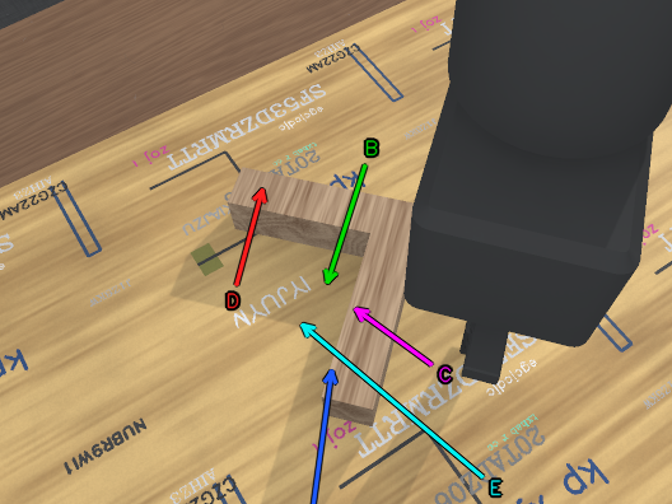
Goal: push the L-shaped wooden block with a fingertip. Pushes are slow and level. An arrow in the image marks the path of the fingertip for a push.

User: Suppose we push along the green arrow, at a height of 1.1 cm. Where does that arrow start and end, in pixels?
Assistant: From (364, 165) to (327, 281)

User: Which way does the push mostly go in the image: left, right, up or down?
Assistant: down

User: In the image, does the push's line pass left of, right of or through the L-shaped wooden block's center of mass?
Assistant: Left of it

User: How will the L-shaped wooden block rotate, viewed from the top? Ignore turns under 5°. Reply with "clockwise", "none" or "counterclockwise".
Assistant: counterclockwise
